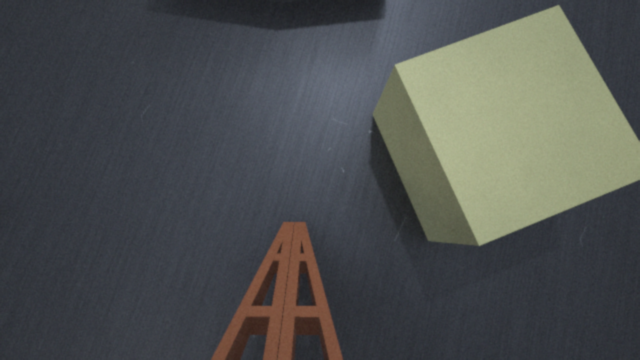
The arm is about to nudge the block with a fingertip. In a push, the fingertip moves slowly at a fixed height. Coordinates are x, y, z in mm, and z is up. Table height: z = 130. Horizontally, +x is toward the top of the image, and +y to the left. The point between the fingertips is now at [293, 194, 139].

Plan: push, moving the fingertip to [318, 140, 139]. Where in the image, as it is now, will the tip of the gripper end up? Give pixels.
[427, 163]

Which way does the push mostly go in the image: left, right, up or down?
right

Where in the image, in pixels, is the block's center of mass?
[485, 137]

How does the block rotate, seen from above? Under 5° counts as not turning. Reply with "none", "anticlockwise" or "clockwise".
none
